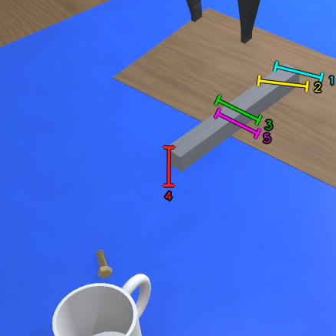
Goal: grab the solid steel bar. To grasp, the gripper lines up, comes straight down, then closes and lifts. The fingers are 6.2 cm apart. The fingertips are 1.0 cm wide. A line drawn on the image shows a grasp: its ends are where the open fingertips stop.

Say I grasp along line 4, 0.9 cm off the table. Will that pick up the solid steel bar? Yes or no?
No
